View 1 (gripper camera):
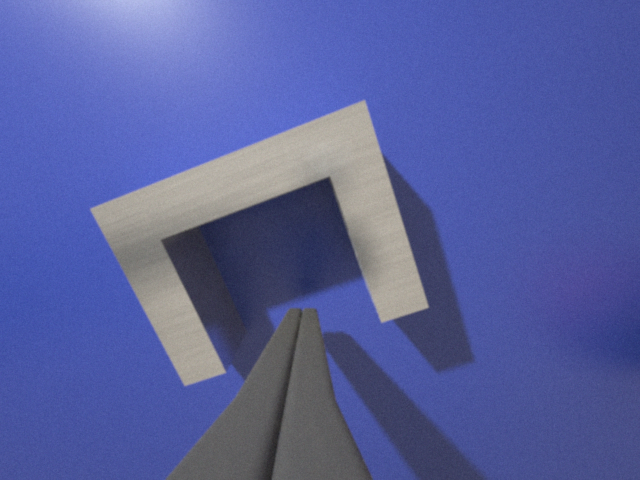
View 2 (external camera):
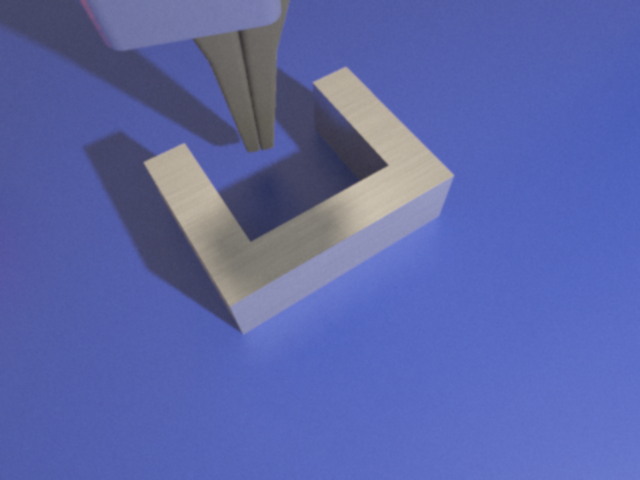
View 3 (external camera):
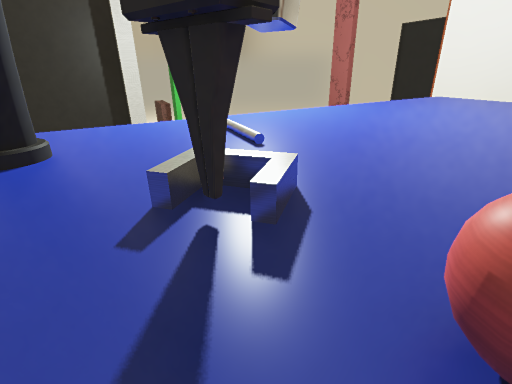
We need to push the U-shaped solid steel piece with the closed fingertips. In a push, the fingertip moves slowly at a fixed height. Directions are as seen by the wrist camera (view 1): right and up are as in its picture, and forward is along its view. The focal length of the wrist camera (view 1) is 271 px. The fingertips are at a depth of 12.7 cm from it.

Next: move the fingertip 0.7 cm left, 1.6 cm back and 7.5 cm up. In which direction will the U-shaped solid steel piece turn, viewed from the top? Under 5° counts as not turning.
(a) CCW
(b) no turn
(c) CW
a
